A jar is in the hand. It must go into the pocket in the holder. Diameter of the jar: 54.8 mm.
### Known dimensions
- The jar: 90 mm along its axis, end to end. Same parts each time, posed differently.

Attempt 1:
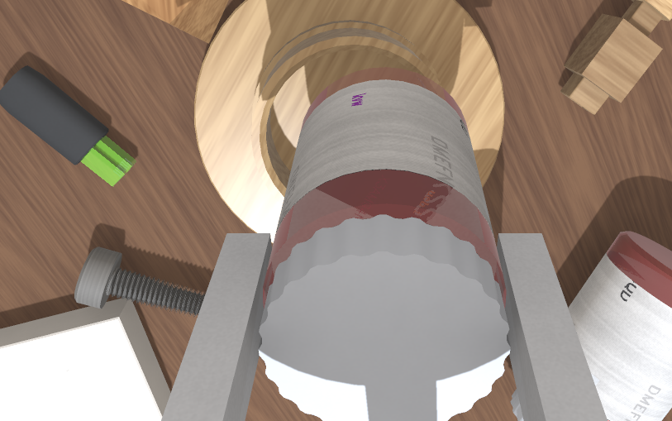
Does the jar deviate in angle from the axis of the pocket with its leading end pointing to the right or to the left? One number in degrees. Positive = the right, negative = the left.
8

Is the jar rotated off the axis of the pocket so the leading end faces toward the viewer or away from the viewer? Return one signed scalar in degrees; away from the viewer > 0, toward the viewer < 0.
-10

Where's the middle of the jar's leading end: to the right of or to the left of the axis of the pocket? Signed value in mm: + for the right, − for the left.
9.1
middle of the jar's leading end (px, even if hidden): (384, 143)

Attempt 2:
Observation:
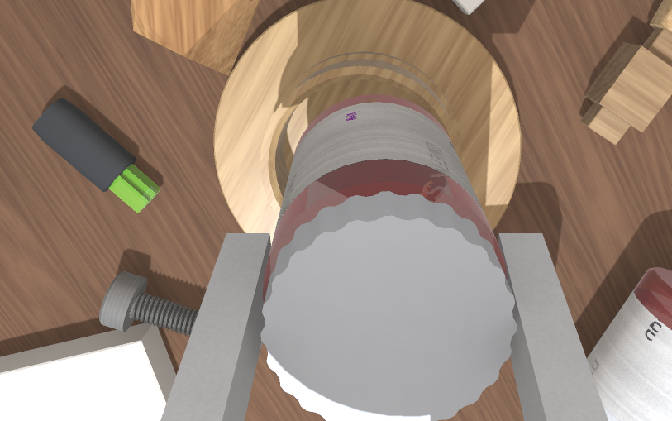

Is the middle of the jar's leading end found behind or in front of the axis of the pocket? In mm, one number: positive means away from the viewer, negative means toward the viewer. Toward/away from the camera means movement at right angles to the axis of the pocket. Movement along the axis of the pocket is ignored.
0.3

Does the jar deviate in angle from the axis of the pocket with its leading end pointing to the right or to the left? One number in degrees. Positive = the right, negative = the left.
-4

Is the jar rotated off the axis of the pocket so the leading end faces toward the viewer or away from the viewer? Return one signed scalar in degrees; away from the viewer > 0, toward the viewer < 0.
-5

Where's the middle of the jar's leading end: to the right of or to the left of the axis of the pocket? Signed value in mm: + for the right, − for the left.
4.8
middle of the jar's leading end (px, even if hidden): (374, 173)

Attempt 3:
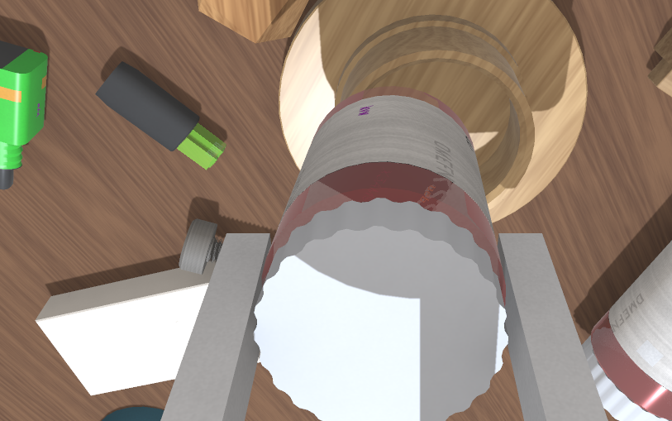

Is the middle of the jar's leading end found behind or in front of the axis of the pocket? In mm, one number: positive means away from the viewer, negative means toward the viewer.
0.3

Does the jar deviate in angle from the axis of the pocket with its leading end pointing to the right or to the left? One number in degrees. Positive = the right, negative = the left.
2

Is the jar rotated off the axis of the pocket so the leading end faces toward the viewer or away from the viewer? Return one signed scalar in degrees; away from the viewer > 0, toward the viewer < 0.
7

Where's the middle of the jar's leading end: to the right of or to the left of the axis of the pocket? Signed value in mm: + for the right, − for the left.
-14.9
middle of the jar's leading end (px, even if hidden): (392, 164)

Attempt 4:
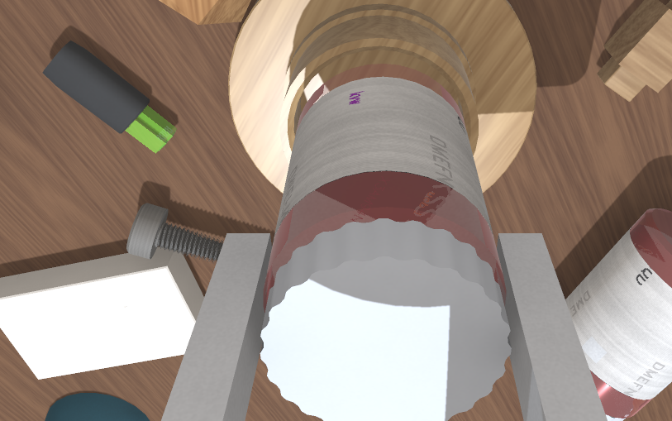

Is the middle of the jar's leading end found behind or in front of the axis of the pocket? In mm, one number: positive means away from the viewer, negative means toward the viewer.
-3.9

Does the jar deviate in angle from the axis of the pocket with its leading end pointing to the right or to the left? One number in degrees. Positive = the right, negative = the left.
-1

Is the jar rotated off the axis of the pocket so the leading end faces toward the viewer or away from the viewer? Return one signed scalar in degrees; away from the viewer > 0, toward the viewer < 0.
-1

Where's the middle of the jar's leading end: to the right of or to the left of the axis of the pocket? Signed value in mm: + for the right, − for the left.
0.7
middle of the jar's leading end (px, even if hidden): (381, 139)

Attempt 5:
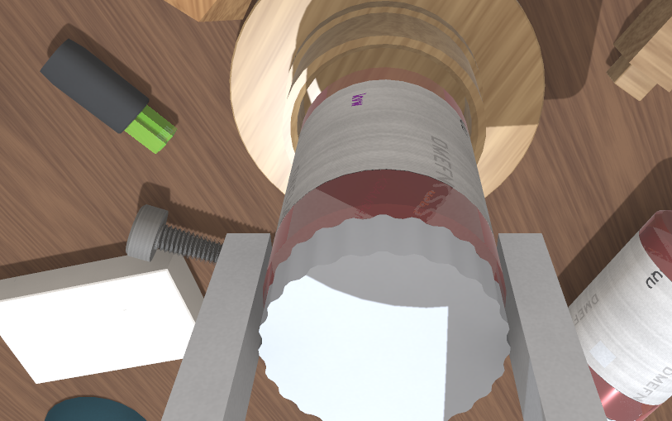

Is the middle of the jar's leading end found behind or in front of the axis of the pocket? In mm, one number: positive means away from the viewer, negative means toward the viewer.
0.0

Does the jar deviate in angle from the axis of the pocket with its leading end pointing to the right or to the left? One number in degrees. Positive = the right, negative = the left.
0

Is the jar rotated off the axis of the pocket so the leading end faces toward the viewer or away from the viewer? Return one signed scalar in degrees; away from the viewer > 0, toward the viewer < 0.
0

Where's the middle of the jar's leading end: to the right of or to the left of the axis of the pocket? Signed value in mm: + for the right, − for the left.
0.0
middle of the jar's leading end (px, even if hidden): (384, 143)

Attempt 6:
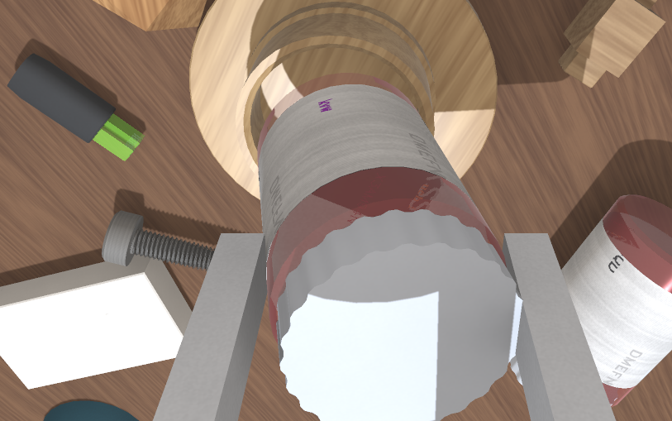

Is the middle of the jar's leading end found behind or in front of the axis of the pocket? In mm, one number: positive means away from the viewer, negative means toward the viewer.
-0.6

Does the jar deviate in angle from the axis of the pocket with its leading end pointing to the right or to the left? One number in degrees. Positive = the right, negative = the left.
-11

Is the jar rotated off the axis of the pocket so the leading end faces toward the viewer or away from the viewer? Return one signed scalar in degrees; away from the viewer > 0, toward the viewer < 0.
3

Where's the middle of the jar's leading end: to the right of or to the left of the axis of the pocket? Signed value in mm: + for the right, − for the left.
3.2
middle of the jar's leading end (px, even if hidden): (342, 150)

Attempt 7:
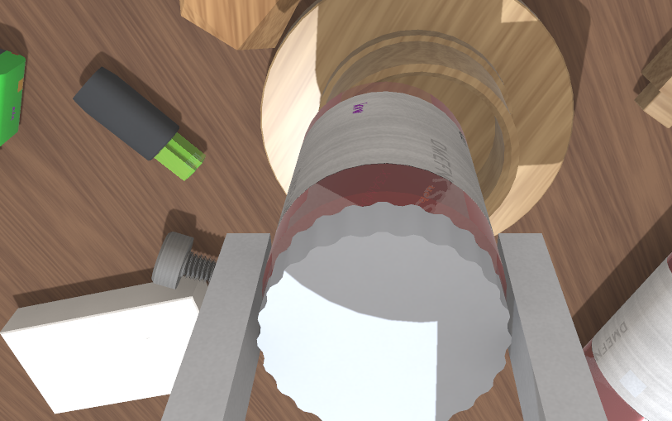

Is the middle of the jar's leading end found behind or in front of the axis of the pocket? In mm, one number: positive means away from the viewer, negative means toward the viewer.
-2.9

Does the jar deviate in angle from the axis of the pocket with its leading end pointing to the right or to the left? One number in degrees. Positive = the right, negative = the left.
0

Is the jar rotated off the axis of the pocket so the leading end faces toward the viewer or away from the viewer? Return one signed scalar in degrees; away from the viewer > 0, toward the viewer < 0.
3

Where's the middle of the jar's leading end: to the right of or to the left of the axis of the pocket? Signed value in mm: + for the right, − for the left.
-10.9
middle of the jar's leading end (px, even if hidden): (384, 159)

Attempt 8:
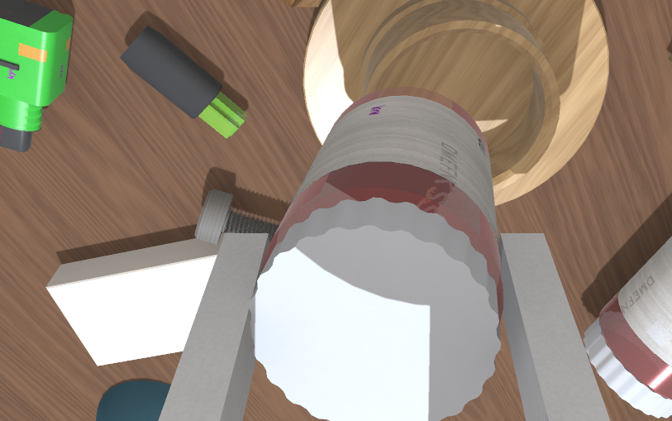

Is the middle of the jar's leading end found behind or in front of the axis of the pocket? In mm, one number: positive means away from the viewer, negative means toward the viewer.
5.9

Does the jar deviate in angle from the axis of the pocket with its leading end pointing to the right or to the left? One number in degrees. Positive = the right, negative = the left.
5

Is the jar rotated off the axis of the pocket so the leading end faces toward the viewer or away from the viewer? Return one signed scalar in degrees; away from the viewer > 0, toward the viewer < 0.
8

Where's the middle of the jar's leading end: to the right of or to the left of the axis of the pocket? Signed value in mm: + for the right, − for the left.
-20.5
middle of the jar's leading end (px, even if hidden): (406, 164)
